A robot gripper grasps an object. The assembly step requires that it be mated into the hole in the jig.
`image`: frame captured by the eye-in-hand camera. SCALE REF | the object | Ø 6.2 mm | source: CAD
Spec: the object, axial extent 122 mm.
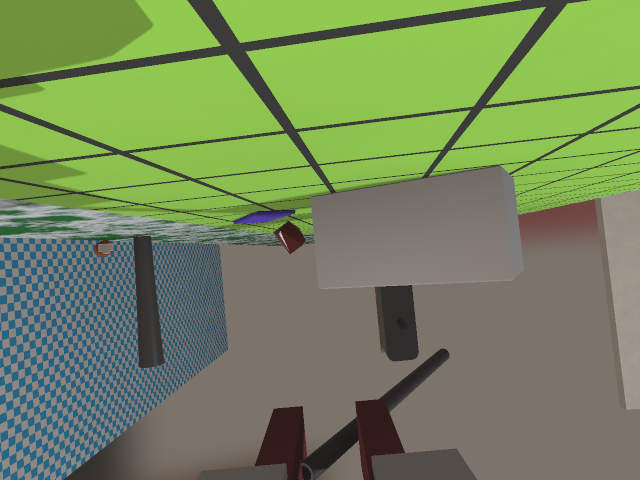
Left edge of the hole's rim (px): (396, 323)
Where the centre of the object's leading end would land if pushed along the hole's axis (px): (415, 329)
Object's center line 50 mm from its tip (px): (405, 387)
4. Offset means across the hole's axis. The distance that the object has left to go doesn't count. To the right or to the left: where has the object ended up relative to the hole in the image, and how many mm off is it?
To the right, 9.3 mm
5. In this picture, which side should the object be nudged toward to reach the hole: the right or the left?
It should be nudged toward the left.
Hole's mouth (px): (402, 323)
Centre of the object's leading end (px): (443, 354)
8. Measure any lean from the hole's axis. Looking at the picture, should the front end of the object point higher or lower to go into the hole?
lower
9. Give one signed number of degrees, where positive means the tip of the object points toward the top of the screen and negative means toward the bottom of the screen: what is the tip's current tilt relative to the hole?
5
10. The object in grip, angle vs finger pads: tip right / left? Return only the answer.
Right
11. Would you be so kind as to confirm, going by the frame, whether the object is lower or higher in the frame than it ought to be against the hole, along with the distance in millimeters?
Lower, 4.4 mm
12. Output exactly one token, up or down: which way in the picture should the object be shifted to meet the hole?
up
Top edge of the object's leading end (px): (443, 348)
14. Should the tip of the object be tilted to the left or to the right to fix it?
The tip should be tilted to the left.
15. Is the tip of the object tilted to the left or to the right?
The tip is tilted to the right.
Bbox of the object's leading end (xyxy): [437, 348, 449, 360]
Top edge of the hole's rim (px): (402, 317)
